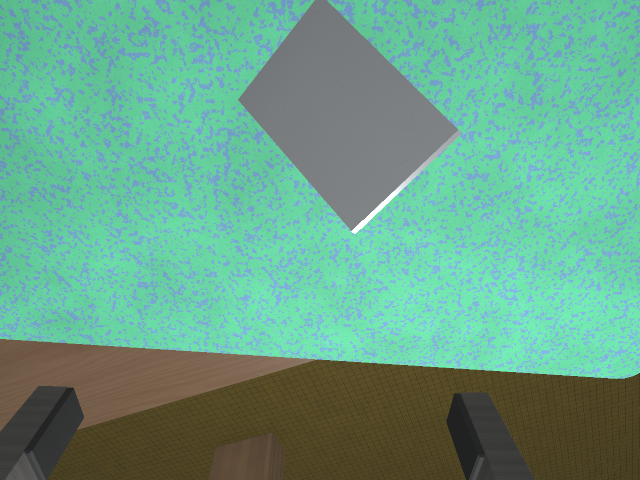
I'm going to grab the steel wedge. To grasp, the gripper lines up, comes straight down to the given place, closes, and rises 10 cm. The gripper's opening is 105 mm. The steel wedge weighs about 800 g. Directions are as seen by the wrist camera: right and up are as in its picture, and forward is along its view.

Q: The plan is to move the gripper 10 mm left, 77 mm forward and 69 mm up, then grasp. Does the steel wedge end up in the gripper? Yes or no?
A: No

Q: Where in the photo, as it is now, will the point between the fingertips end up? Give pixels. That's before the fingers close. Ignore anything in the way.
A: [268, 195]

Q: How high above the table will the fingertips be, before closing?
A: 17 mm

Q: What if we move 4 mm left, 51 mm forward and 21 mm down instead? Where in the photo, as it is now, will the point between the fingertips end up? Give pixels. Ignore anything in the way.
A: [274, 402]

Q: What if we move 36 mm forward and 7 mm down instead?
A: [280, 383]

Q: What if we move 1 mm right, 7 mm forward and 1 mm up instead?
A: [274, 391]

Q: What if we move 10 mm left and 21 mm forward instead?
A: [245, 378]

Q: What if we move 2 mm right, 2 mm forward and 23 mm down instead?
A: [275, 478]

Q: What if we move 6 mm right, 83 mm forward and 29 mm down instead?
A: [301, 392]

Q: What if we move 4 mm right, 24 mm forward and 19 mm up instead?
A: [289, 320]
